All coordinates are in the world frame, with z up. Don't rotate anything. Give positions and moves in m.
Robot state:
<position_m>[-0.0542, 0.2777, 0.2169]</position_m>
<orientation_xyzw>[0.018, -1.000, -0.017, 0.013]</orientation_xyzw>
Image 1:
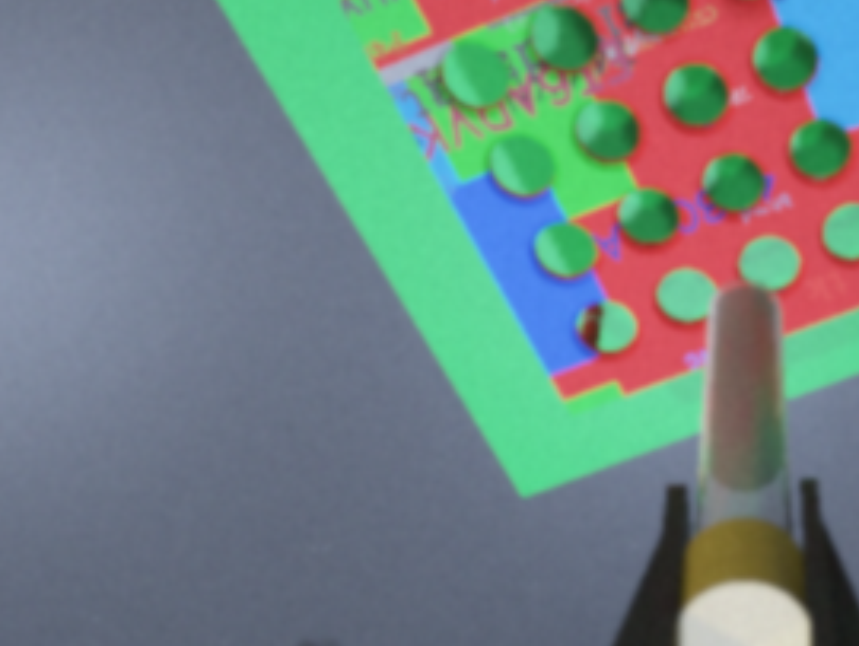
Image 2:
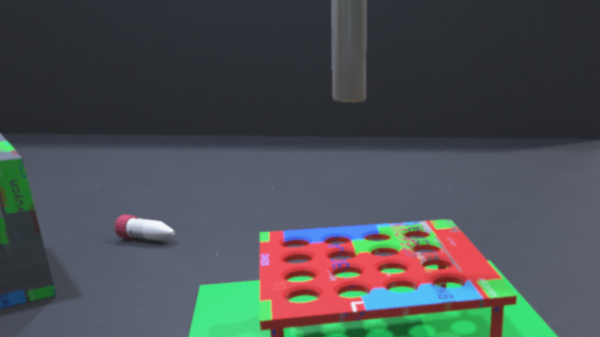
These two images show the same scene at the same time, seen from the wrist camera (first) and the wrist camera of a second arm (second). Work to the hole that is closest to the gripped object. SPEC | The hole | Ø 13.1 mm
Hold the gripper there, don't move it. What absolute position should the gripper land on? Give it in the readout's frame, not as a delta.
[-0.0542, 0.2777, 0.2169]

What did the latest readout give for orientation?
[0.018, -1.000, -0.017, 0.013]

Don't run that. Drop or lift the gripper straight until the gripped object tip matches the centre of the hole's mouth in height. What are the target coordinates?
[-0.0542, 0.2777, 0.1478]
